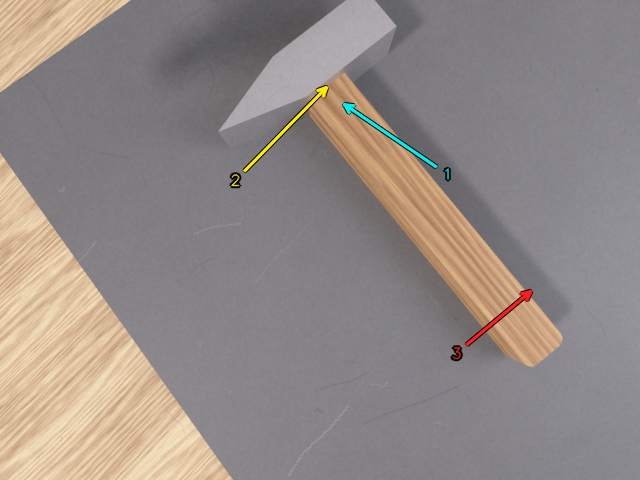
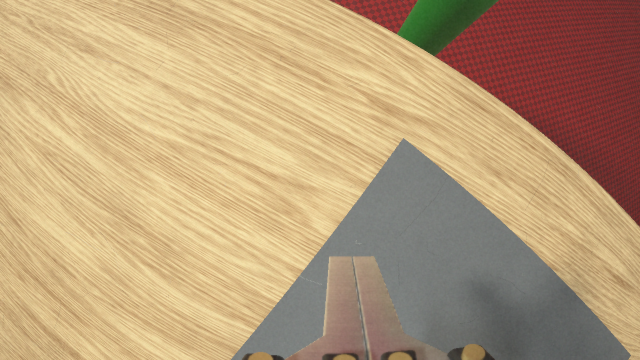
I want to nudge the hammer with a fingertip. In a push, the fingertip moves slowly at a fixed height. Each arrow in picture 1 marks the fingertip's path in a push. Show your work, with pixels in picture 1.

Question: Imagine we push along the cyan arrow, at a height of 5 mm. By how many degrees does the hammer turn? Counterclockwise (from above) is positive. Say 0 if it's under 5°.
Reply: Center of mass: (327, 84)
Path: (435, 166) to (344, 104)
The line of the push goes through the center of mass.
The fingertip meets that side 74° from head-on, so it slides along it, and the force ends up left of the center of mass.
That turns it clockwise.
Answer: -20
